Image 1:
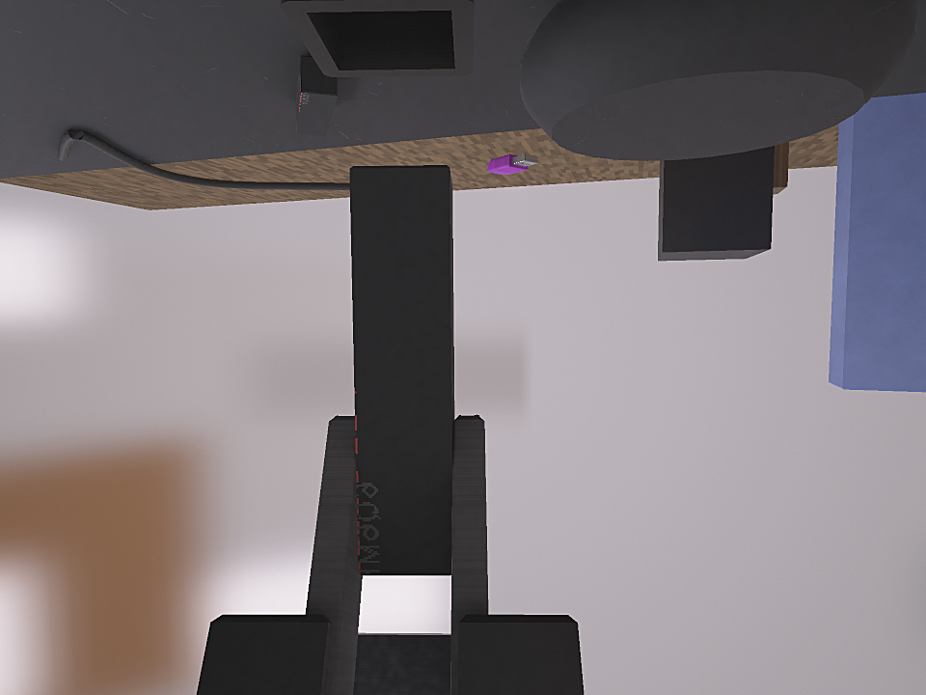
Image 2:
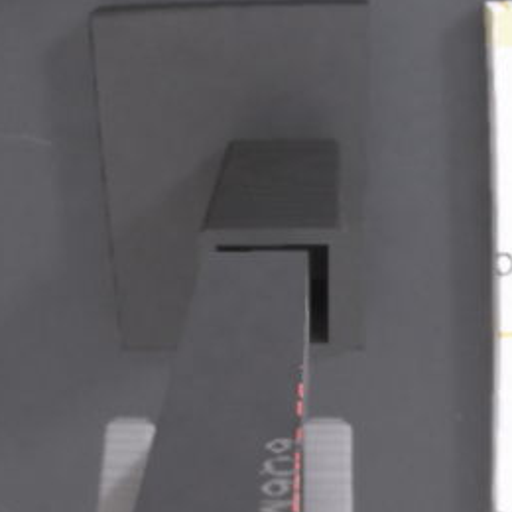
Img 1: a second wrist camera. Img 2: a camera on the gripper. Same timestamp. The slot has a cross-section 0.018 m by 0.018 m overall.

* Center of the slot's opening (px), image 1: (388, 43)
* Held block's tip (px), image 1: (405, 175)
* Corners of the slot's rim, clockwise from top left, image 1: (306, 12), (451, 10), (455, 68), (338, 70)
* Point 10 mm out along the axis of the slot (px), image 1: (389, 117)
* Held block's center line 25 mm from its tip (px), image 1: (407, 337)
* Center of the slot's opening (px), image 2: (273, 295)
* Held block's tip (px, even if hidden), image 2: (258, 296)
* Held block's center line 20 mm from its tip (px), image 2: (248, 366)
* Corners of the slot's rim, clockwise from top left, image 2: (215, 245), (328, 244), (329, 343), (222, 344)
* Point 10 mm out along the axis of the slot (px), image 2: (270, 324)
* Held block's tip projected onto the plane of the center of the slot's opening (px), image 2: (264, 251)
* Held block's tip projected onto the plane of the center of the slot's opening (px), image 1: (403, 66)
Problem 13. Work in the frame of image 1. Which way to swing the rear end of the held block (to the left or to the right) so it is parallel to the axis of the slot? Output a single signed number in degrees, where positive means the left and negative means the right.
0
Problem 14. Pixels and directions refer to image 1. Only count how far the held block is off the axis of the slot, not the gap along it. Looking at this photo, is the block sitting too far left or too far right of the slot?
It's sitting too far right.
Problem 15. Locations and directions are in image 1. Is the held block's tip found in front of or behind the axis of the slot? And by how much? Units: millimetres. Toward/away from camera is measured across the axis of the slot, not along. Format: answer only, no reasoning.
Behind, 7.7 mm
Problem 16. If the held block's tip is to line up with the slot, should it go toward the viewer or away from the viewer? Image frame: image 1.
Toward
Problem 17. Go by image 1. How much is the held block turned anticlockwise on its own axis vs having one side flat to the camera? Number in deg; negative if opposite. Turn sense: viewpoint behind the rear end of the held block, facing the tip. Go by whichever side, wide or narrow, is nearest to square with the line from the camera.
6
